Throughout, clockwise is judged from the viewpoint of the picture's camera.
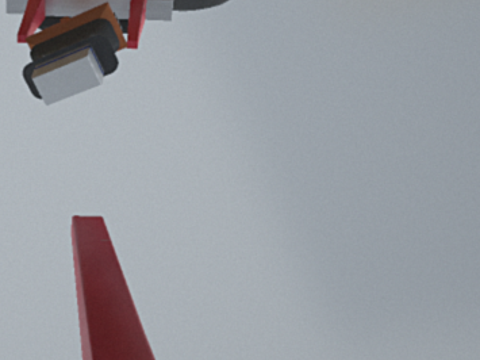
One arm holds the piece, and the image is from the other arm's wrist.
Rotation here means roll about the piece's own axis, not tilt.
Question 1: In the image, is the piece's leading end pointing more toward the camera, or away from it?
Toward
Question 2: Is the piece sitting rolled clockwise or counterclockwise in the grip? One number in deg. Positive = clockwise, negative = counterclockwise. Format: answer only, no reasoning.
-26.8
